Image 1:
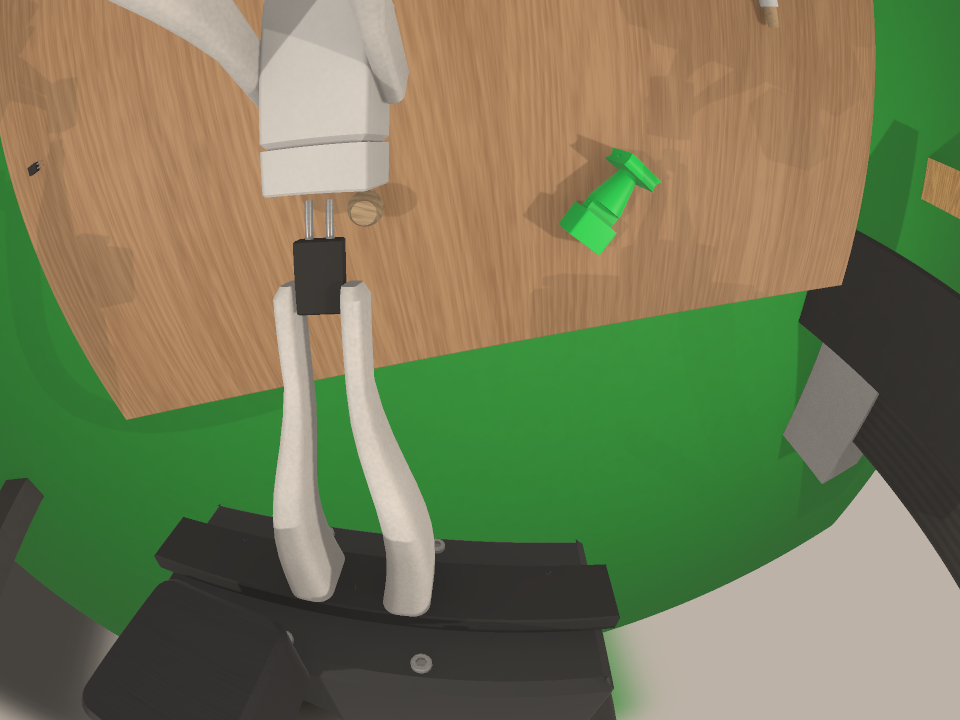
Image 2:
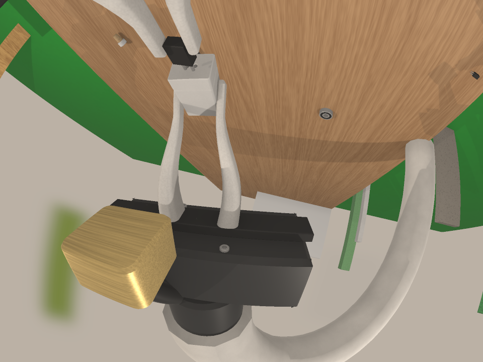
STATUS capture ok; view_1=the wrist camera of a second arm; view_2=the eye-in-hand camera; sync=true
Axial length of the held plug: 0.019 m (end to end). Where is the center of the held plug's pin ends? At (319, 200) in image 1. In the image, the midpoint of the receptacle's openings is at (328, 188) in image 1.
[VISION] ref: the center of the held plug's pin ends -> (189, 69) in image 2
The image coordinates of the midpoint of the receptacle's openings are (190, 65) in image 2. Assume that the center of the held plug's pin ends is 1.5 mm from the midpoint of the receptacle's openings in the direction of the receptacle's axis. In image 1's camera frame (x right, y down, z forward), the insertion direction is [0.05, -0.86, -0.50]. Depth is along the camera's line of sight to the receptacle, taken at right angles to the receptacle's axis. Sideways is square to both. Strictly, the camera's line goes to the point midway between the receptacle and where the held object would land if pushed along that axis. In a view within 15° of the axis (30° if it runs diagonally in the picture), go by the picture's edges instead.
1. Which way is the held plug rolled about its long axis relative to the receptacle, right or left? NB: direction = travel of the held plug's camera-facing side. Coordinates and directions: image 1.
right
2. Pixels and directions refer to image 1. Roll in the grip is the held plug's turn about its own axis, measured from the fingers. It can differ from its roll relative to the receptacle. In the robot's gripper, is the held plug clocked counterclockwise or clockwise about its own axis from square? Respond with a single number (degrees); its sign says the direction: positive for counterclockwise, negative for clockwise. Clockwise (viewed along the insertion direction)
-12
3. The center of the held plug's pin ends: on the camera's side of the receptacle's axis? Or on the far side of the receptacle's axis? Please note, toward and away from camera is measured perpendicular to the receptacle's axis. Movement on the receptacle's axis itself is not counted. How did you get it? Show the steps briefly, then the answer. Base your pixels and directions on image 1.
Image 1: tip at (319, 200), receptacle at (328, 188)
Image 2: tip at (189, 69), receptacle at (190, 65)
Let g be the gap along the axis, d the offset away from image 1's camera, and s the offset to the right in image 1
s ≈ -1.5 mm
In image 1 it looks 1.7 mm out along the axis: 1.0 g - 0.09 d = 1.7
In image 2 it looks -1.0 mm across the axis (right is positive): 0.75 d - 0.66 s = -1.0
Solving: g = 1.5 mm, d = -2.7 mm
Answer: camera's side
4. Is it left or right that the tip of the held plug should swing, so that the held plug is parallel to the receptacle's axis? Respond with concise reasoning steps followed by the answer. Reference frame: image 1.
Tip at (319, 200)
10 mm back along its center line: (320, 261)
If it were straight, that would be at (323, 259)
The difference has a component of 3.1 px left
At about 5.99 px/mm, that's 3.1 / 5.99 = 0.5 mm
Its back end leans asin(0.5 / 10) = 3° that way, so its tip points right
Answer: left
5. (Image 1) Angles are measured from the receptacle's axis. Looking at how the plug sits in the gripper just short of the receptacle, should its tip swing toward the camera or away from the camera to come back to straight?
Its tip should swing 7° toward the camera.
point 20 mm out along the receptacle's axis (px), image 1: (335, 300)
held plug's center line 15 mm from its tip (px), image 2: (178, 47)
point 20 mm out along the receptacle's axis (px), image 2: (177, 30)
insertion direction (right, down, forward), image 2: [0.02, 0.14, 0.99]
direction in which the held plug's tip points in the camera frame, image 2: [0.03, 0.01, 1.00]
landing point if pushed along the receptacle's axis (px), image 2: (190, 71)
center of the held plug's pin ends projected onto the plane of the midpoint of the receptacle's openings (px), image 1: (318, 191)
